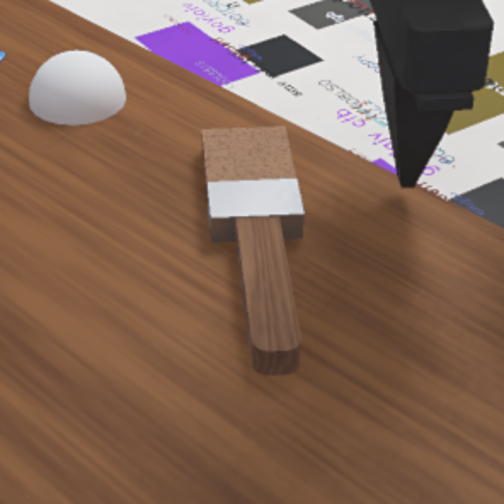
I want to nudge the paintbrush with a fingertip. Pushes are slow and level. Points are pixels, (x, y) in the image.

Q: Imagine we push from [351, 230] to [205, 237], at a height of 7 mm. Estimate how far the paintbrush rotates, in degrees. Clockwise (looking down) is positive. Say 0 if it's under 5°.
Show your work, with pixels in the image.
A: In the image, it goes mostly left.
The center of mass is at [256, 221].
The push's line passes below the center of mass.
Pushing left, below the center of mass, turns it clockwise.
Answer: 26
